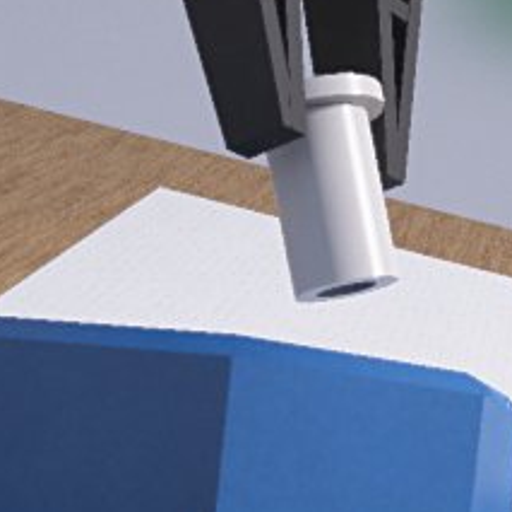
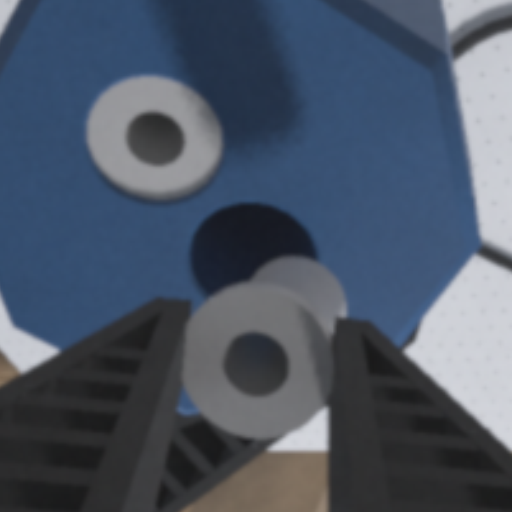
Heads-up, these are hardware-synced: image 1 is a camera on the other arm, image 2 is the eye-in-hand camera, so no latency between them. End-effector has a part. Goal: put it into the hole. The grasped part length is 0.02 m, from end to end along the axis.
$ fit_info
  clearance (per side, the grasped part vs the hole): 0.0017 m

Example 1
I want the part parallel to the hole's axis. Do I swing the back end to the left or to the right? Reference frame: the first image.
Right
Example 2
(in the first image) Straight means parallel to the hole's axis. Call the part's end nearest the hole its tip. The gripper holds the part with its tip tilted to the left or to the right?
The tip is tilted to the right.
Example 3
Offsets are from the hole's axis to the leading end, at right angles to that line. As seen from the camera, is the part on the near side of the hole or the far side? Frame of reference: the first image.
far
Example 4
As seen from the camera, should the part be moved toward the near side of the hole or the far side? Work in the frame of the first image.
near
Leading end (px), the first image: [346, 289]
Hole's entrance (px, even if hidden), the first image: [308, 372]
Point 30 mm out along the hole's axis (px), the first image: [341, 77]
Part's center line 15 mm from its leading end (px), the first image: [319, 149]
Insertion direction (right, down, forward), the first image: [-0.11, 0.99, 0.03]
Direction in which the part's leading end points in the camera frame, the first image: [0.19, 0.98, 0.01]
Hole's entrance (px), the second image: [252, 260]
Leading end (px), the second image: [295, 306]
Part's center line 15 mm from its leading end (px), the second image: [267, 348]
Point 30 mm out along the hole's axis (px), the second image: [228, 416]
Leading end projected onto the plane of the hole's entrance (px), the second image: [300, 263]
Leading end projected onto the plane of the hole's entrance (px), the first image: [336, 379]
